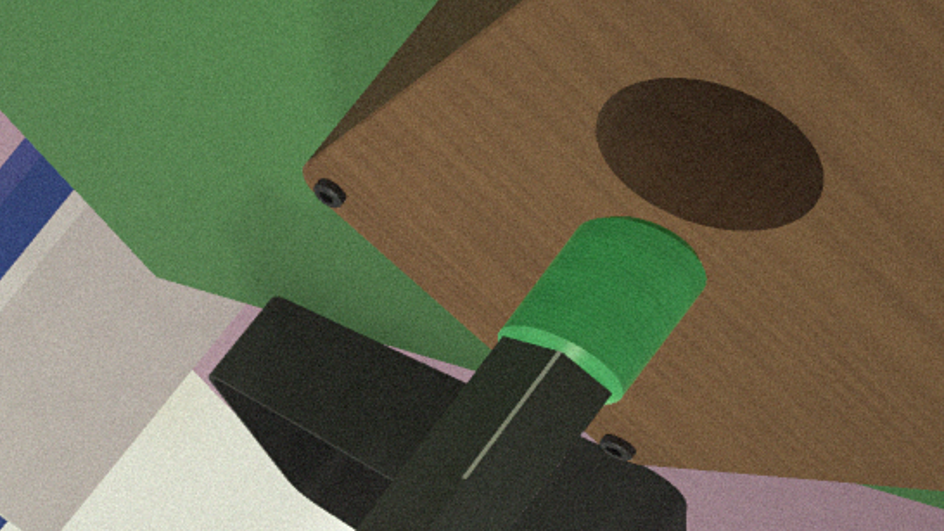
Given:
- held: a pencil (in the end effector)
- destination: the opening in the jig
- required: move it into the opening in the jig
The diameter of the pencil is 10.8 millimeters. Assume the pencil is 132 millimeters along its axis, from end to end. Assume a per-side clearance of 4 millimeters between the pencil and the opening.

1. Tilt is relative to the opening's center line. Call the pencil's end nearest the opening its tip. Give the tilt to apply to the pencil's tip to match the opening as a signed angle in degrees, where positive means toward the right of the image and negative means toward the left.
+2°

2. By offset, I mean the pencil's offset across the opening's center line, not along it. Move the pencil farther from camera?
Yes

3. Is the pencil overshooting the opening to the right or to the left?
right

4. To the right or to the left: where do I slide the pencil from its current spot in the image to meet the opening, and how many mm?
To the left, 1 mm

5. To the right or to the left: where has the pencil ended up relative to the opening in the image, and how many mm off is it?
To the right, 1 mm
